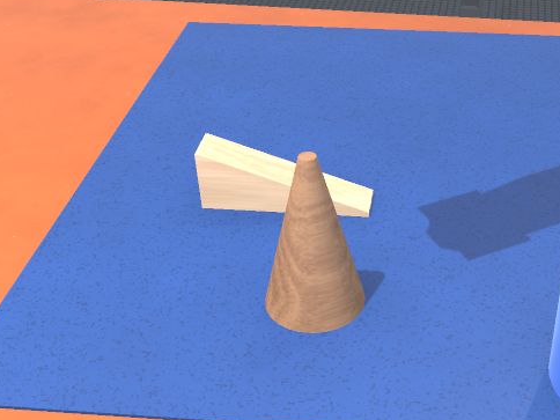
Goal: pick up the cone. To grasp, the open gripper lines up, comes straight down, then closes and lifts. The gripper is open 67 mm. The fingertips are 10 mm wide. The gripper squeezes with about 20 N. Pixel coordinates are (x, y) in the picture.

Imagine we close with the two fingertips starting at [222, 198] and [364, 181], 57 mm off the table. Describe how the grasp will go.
It slips out as the fingers close.
